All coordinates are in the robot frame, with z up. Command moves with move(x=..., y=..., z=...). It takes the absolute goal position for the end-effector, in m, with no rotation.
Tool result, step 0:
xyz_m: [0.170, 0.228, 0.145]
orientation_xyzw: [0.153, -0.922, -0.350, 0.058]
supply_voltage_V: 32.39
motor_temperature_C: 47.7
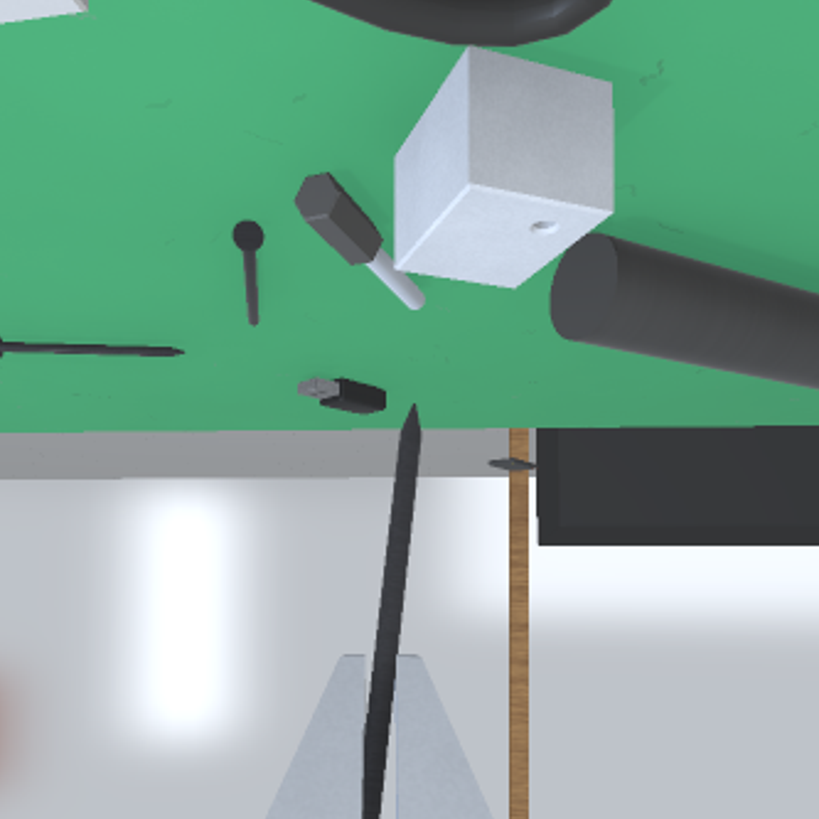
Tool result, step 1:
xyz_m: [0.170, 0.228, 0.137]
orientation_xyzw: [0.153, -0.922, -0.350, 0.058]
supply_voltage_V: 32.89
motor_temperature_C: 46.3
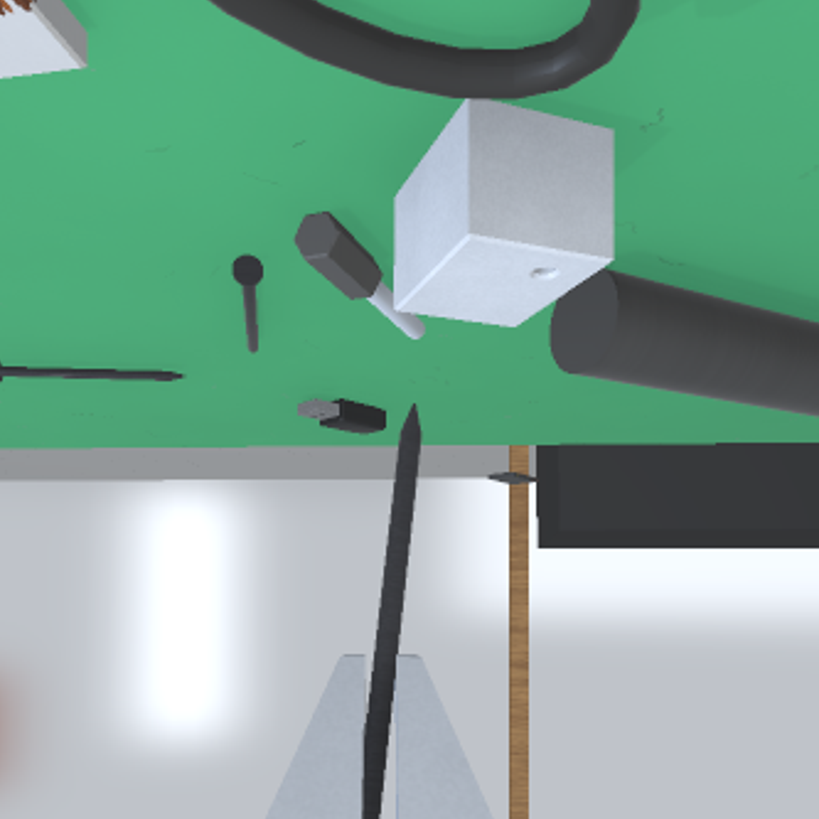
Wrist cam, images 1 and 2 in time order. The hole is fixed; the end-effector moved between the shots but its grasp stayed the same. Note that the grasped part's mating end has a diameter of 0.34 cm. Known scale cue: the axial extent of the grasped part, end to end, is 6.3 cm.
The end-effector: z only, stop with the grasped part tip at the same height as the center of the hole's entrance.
move(x=0.170, y=0.228, z=0.108)
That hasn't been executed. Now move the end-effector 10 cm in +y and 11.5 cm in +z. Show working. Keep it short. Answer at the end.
Now at [0.170, 0.228, 0.137]
Move by [0.000, 0.100, 0.115]
x: 0.170 + 0.000 = 0.170
y: 0.228 + 0.100 = 0.328
z: 0.137 + 0.115 = 0.252
=> move(x=0.170, y=0.328, z=0.252)
